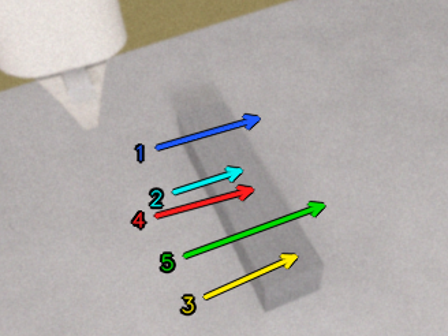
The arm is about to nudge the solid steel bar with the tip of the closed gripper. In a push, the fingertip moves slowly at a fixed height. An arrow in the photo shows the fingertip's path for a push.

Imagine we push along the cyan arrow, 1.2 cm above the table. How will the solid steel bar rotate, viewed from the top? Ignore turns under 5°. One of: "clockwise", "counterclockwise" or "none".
clockwise
